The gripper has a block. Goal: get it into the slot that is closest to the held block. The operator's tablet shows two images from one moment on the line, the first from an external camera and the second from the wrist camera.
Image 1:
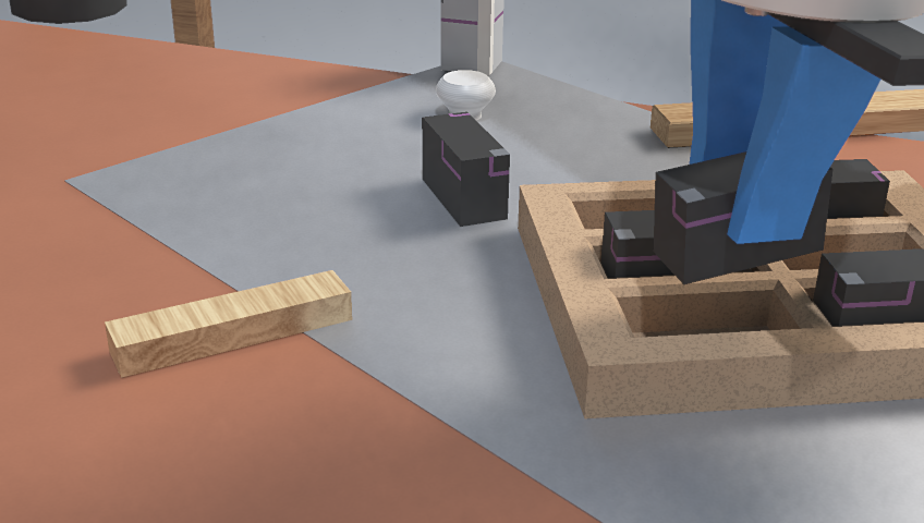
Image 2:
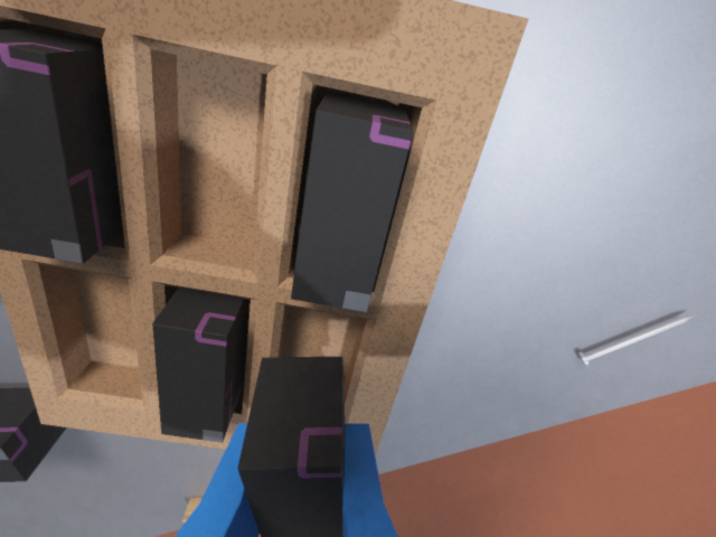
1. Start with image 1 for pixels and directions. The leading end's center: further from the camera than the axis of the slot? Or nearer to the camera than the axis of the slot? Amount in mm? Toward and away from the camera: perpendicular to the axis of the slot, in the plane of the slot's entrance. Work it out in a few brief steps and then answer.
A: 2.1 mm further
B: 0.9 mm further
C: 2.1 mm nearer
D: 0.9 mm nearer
Image 1: leading end at [737, 251], slot at [707, 307]
Image 2: leading end at [309, 412], slot at [313, 378]
Let g be the gap along the axis, d the offset away from image 1's camera, and s the offset to the right in image 1
s ≈ 5.4 mm
In image 1 it looks 15.0 mm out along the axis: 0.87 g + 0.5 d - 0.01 s = 15.0
In image 2 it looks 0.2 mm across the axis (right is positive): -0.92 d + 0.39 s = 0.2
Solving: g = 16.1 mm, d = 2.1 mm
So: A

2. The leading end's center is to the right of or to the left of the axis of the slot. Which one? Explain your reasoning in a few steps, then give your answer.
Leading end at [737, 251], slot at [707, 307]
Gap along the axis ≈ 16.1 mm
Pushed straight in, it lands at [729, 306]
Its miss has a component of 21.6 px to the right
Scale that way ≈ 3.96 px/mm
Offset = 21.6 / 3.96 = 5.5 mm
So: Right

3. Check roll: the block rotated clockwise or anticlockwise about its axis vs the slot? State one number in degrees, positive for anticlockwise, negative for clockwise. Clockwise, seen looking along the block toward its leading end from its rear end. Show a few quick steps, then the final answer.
Across its leading end, its midline runs from [668, 268] to [805, 234]
Matched to the slot, that would run from [662, 260] to [812, 242]
So it's rolled about 11° anticlockwise
So: 11

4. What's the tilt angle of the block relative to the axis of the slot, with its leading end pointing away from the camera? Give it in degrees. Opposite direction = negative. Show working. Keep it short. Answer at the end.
If it were straight, the block would be seen about 63° from end-on
It's seen about 58° from end-on
Its rear end leans 63 - 58 = 5° nearer to the camera, so its leading end points further from the camera
So: 5

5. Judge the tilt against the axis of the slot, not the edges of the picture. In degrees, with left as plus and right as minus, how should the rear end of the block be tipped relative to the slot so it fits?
-3°
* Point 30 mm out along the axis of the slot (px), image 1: [721, 202]
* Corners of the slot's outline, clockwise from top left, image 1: [616, 290], [774, 283], [803, 324], [636, 333]
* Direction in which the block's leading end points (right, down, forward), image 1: [0.07, 0.84, 0.54]
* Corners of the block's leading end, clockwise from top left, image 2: [261, 356], [342, 355], [346, 455], [282, 457]
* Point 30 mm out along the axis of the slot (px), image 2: [297, 484]
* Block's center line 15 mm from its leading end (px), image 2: [303, 477]
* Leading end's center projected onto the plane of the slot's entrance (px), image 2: [316, 363]
